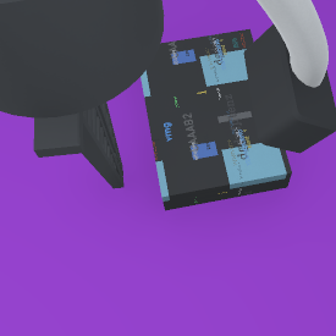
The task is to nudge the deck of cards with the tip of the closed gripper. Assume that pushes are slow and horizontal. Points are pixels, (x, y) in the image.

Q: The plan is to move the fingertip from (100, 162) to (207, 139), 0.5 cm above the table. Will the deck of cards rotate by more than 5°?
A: Yes
